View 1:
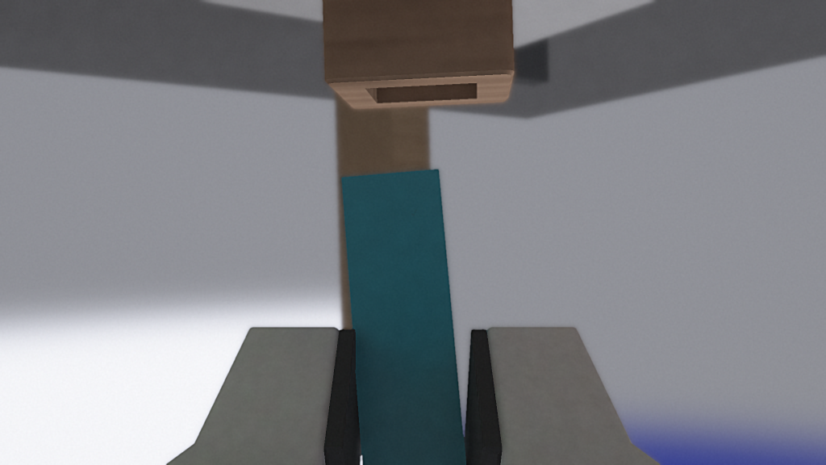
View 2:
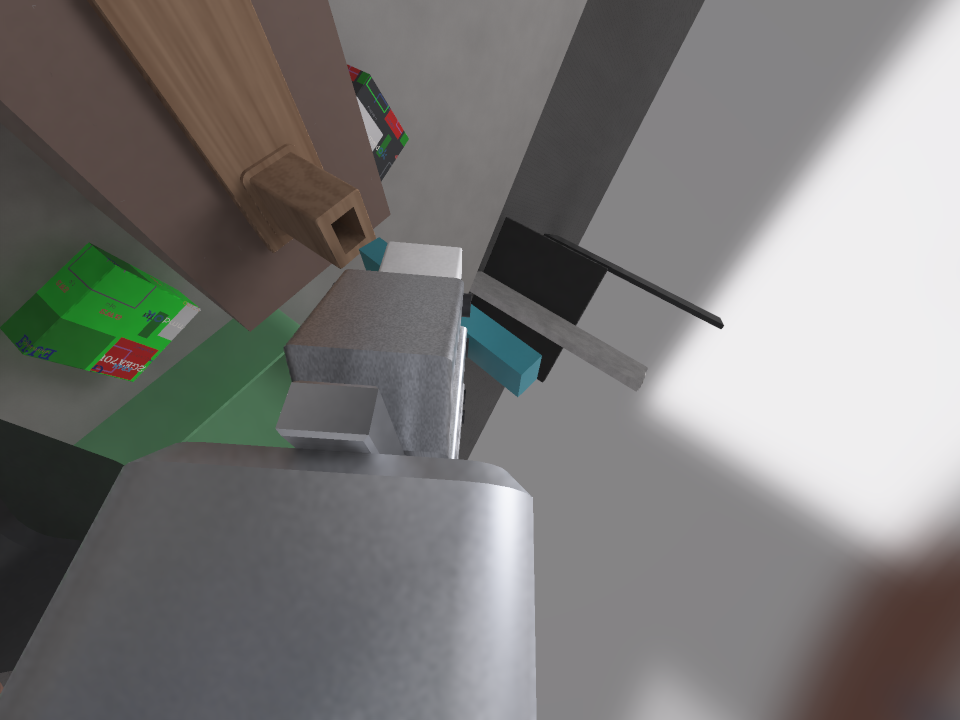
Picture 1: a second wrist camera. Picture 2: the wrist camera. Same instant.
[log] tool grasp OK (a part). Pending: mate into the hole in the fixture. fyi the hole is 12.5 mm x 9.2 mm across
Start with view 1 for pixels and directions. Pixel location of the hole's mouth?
[423, 93]
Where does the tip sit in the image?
[391, 179]
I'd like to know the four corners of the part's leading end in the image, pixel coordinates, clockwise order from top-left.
[340, 176], [439, 168], [437, 181], [347, 189]
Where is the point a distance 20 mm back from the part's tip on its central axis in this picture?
[405, 352]
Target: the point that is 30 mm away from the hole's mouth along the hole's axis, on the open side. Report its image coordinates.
[431, 348]
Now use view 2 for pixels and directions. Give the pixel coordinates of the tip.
[373, 257]
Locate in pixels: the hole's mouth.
[349, 231]
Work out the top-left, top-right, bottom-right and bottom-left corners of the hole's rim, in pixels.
[330, 224], [353, 206], [365, 237], [345, 254]
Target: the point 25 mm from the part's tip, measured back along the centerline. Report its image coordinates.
[426, 298]
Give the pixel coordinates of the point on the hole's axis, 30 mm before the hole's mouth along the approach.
[422, 276]
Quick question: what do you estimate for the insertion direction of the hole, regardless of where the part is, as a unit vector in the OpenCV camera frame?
[-0.80, -0.53, 0.28]
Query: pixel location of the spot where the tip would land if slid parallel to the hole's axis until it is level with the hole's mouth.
[351, 243]
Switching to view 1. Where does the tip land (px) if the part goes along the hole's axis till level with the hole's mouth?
[388, 93]
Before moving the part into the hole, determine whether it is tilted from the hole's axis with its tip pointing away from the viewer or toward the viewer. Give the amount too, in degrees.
Away, 7°
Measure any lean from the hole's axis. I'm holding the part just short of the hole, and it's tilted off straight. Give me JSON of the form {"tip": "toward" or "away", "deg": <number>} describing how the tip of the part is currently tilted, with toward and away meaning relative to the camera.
{"tip": "away", "deg": 7}
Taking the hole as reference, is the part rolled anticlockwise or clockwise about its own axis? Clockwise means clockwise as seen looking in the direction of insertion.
Clockwise
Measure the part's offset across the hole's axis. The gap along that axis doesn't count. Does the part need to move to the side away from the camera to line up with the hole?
Yes
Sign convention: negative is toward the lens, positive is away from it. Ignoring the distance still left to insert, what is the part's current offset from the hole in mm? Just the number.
-1
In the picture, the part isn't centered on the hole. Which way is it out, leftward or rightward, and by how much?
Leftward, 4 mm
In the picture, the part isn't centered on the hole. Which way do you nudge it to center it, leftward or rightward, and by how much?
Rightward, 4 mm
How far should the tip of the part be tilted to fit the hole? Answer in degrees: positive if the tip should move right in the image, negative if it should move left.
+3°
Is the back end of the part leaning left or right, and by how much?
Right, 3°
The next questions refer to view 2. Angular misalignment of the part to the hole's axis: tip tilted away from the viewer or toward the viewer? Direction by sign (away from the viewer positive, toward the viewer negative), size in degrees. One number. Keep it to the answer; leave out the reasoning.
+6
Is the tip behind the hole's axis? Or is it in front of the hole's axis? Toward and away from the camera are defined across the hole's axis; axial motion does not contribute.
Behind
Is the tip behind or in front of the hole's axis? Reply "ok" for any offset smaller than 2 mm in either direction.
Behind
